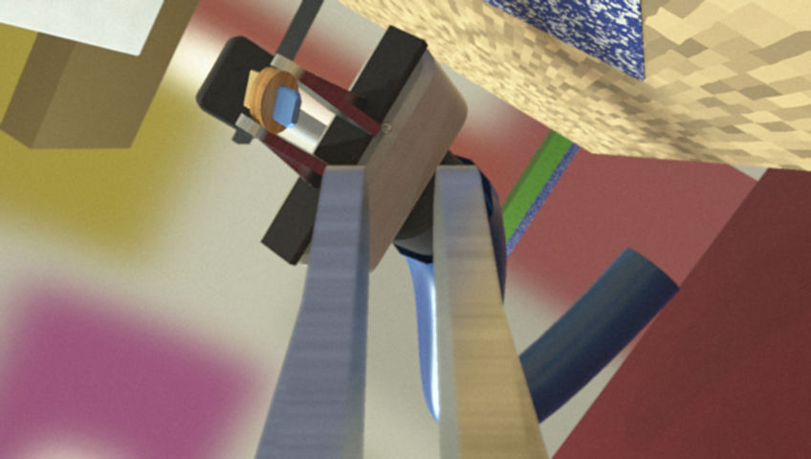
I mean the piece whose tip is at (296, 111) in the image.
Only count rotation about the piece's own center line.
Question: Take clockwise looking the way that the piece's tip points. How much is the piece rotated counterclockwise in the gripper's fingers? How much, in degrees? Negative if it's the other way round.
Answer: -19
